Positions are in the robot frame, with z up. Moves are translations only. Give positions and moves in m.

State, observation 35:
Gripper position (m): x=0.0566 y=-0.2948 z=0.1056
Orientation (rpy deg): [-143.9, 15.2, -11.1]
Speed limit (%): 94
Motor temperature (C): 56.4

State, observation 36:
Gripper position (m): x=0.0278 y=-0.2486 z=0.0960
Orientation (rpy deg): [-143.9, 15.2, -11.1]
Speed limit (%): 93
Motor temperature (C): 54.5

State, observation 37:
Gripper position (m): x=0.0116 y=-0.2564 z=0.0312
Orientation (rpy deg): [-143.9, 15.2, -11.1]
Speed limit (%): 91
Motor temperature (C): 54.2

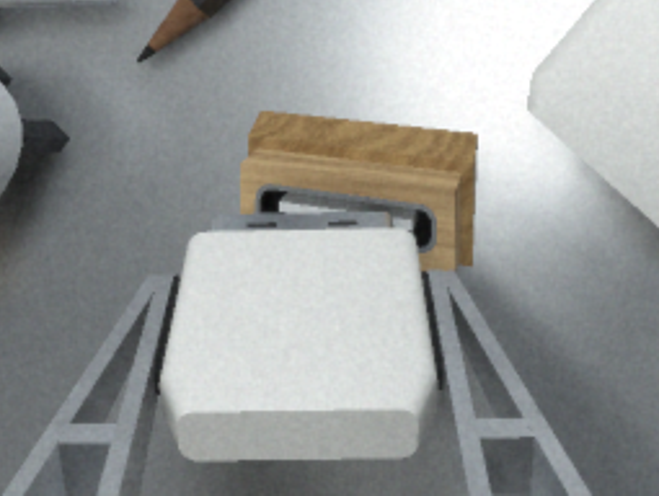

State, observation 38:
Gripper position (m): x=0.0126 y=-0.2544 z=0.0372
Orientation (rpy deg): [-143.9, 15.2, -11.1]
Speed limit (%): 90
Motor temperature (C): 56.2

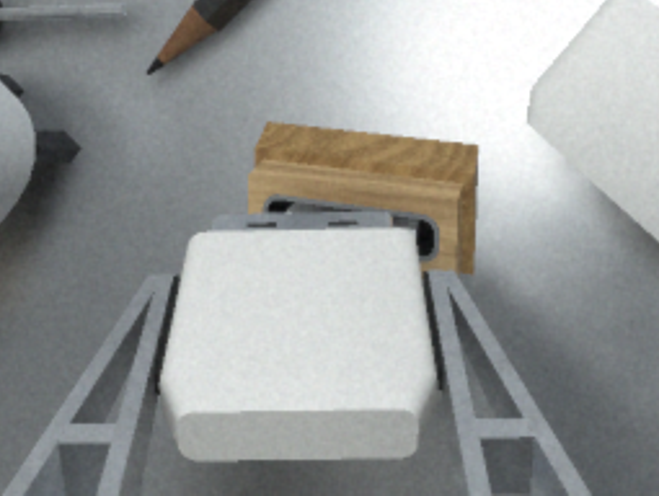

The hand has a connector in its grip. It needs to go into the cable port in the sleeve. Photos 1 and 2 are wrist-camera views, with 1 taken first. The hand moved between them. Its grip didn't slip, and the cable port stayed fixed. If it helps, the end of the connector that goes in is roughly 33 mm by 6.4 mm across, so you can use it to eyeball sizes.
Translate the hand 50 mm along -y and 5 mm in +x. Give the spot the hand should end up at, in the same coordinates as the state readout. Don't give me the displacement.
x=0.0176 y=-0.3044 z=0.0372
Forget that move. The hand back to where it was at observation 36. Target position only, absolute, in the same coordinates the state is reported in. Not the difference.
x=0.0278 y=-0.2486 z=0.0960
